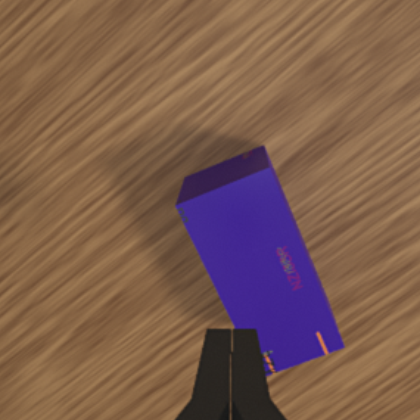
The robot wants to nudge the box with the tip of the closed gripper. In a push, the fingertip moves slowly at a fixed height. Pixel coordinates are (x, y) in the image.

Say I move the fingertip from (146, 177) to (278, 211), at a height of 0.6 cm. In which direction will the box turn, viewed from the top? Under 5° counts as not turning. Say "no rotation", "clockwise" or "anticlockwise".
clockwise
